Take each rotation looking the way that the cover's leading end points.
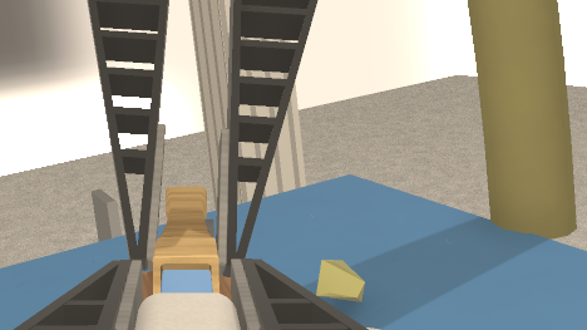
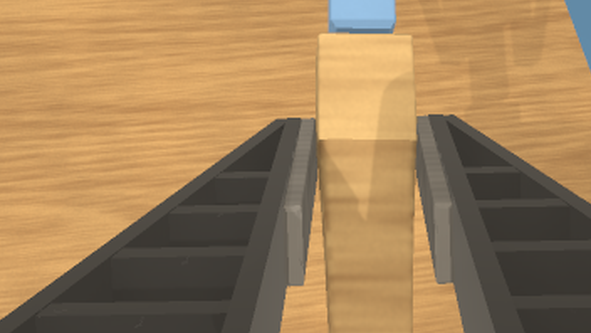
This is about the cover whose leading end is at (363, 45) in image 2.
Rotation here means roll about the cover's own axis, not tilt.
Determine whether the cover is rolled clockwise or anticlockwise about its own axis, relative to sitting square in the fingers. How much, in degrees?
clockwise, 5 deg
